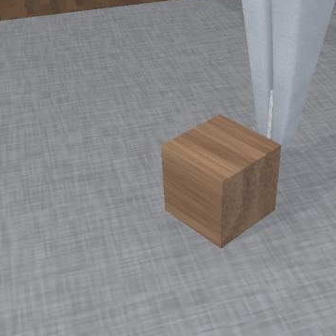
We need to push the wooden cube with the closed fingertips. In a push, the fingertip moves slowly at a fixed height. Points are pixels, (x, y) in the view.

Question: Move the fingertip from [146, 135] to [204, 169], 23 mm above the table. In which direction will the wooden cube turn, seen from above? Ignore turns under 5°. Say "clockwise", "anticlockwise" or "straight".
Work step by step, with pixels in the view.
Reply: In the view, it goes mostly right.
The center of mass is at [220, 179].
The push's line passes through the center of mass.
Pushing right, through the center of mass, slides it with almost no turn.
Answer: straight
